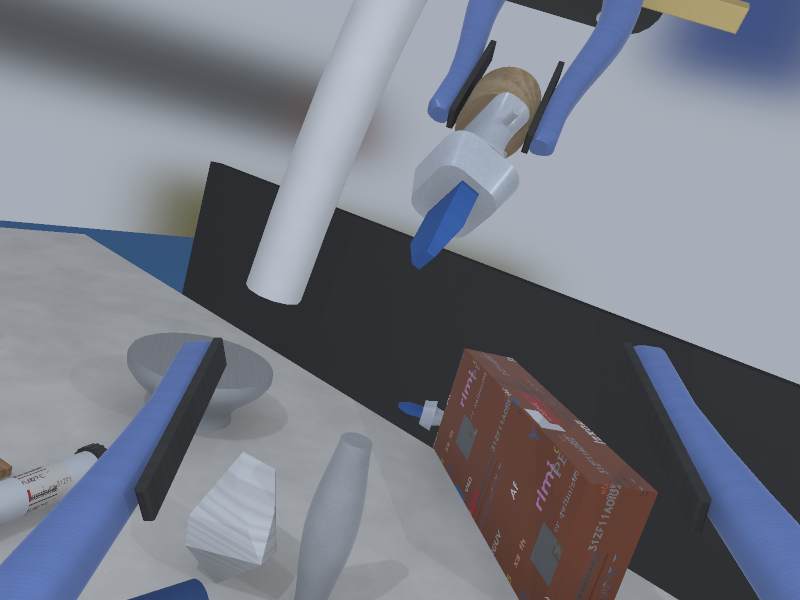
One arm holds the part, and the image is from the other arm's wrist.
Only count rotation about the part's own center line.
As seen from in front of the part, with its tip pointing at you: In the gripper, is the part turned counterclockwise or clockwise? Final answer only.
Clockwise

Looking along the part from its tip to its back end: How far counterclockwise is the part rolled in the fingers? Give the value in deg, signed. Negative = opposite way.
-27

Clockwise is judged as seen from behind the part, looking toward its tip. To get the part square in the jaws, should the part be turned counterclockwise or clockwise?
Clockwise

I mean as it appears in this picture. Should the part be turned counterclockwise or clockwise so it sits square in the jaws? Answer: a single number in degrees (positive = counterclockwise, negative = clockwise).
27
